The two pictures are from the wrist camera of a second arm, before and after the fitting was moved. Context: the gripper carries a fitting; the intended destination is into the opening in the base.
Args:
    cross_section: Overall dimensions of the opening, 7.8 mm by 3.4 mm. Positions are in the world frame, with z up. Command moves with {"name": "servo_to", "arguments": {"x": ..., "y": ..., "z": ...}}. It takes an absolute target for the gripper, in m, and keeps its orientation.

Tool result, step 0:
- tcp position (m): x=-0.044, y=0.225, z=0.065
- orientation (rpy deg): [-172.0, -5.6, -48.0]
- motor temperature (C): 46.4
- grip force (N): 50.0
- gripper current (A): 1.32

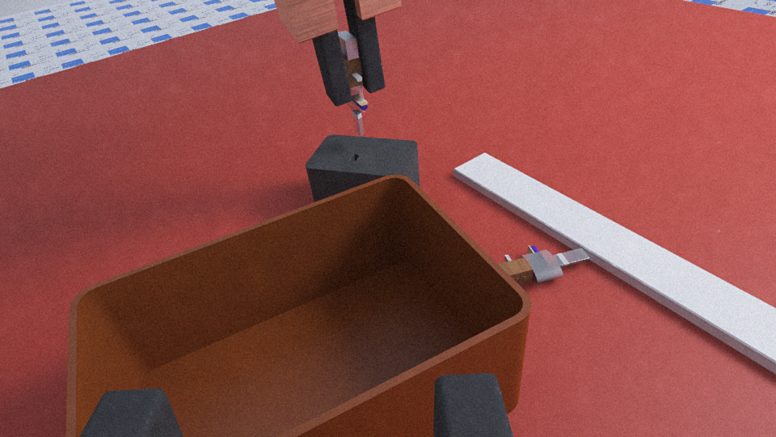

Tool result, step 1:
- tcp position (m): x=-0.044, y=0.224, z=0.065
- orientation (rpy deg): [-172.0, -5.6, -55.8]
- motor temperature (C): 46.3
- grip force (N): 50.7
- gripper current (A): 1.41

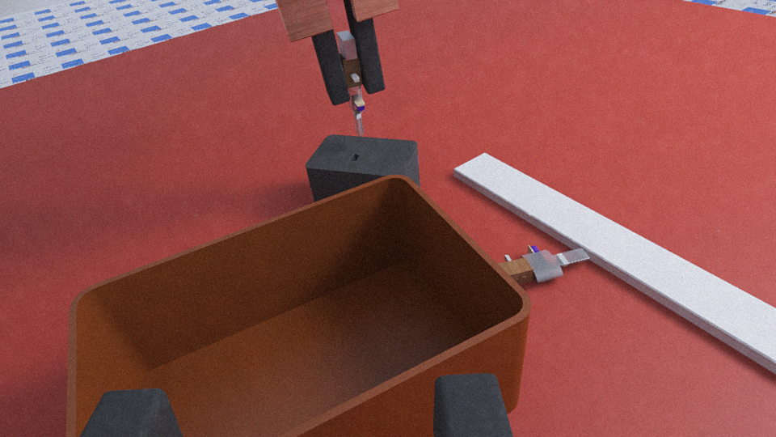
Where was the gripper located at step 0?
x=-0.044, y=0.225, z=0.065

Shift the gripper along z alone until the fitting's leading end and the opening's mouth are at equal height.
{"name": "servo_to", "arguments": {"x": -0.044, "y": 0.224, "z": 0.057}}

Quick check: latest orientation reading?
[-172.0, -5.6, -55.8]
